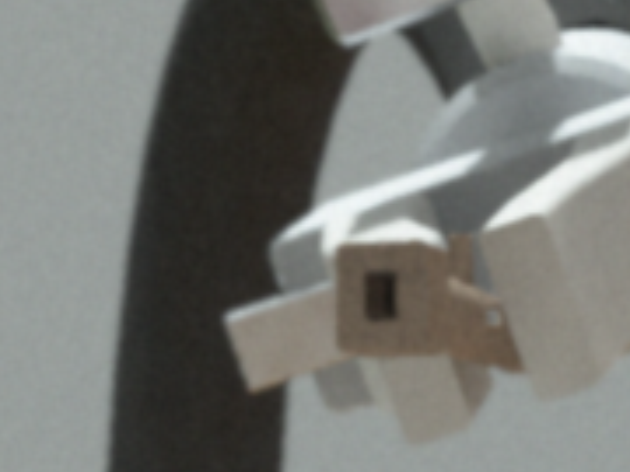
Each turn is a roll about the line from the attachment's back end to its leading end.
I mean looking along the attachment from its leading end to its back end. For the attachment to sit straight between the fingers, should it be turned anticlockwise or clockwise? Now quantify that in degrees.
anticlockwise, 16°
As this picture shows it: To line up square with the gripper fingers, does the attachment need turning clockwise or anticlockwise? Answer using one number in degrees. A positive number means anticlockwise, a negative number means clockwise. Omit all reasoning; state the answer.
16
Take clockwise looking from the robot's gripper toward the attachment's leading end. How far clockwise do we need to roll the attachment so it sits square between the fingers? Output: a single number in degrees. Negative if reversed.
16
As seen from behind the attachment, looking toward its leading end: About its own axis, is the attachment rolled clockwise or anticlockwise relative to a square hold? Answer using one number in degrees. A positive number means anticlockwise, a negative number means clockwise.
16
